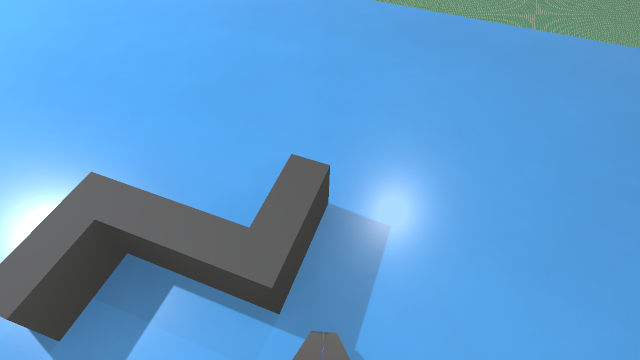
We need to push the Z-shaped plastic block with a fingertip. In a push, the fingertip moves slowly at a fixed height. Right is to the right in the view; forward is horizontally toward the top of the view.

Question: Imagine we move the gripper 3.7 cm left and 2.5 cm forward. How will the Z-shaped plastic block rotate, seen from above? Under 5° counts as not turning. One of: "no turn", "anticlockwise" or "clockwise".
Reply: no turn
